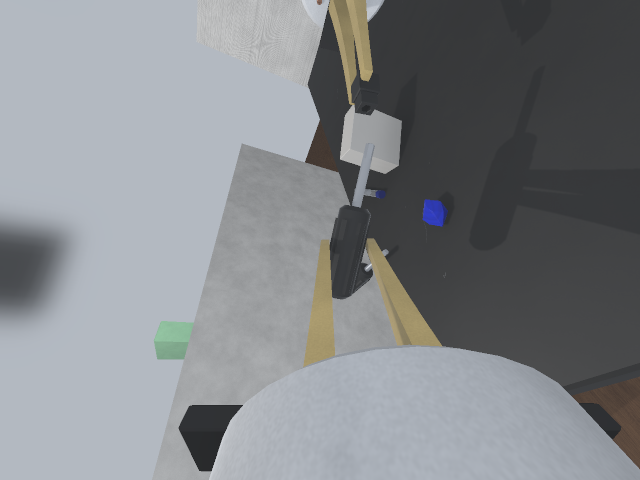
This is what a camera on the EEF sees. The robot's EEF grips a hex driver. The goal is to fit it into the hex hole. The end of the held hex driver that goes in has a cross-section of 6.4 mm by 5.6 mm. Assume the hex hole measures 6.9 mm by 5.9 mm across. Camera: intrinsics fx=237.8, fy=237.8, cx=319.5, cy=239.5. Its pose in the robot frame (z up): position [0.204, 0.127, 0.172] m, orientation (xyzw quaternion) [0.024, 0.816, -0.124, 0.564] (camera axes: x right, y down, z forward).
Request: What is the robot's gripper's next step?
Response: Tilt the hex driver's rear end 17° right and 14° to the near side, pivoting on its tip. Roll it 9° clockwise, as seen from its rear end. Move the hex driver 1 mm left and 1 mm to the far side. Then push it straight in.
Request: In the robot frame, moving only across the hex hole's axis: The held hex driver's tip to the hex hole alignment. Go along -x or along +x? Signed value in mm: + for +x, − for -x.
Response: 1
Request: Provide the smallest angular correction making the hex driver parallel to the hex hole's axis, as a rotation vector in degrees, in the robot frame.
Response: [-6, 3, 21]
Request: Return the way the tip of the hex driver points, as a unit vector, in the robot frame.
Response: [-0.36, -0.93, 0.02]
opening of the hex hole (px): x=366, y=109
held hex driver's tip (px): x=370, y=144
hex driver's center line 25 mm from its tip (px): x=362, y=181
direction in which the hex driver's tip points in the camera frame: [0.21, -0.97, -0.12]
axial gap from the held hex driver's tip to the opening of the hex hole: 28 mm
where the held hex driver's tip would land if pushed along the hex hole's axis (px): x=368, y=107
